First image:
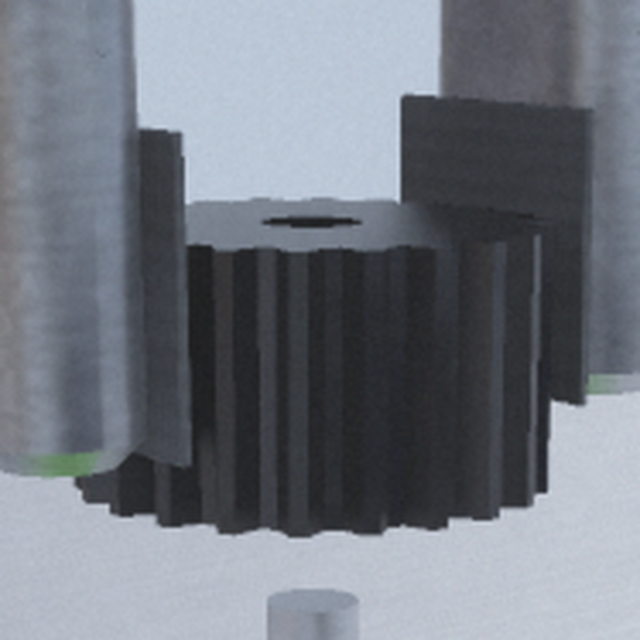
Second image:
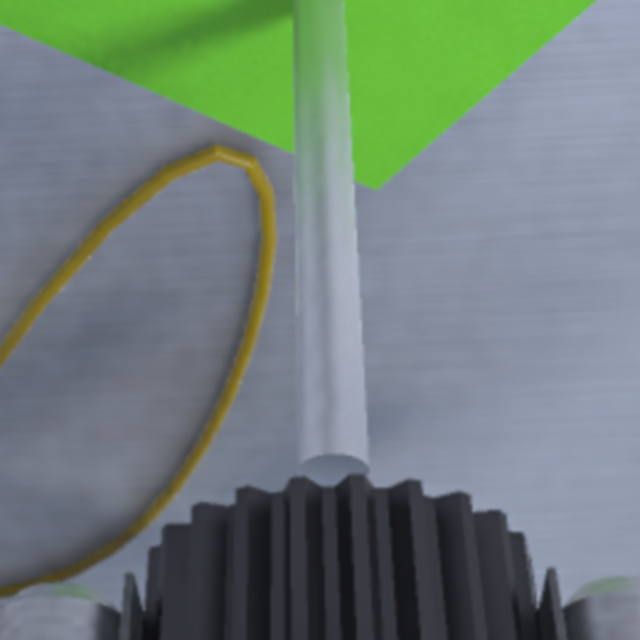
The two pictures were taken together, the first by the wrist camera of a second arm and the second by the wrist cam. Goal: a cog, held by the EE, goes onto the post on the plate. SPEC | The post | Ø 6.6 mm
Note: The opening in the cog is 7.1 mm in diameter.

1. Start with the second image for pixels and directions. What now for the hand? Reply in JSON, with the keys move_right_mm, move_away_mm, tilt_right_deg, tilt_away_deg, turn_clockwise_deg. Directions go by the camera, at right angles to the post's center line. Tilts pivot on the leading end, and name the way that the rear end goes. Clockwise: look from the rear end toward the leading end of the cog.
{"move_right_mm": -0.2, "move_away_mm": 0.1, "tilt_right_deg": 0, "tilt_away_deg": 0, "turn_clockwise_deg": 0}
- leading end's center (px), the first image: (312, 482)
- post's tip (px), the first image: (312, 600)
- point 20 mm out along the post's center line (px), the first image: (310, 323)
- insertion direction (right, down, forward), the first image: [0.00, 0.96, 0.29]
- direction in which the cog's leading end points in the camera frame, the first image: [0.00, 0.96, 0.29]
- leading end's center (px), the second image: (338, 566)
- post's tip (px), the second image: (333, 471)
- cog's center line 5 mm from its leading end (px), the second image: (340, 626)
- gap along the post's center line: 8.6 mm
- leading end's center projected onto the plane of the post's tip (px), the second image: (335, 470)
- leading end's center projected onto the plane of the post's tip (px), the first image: (313, 599)
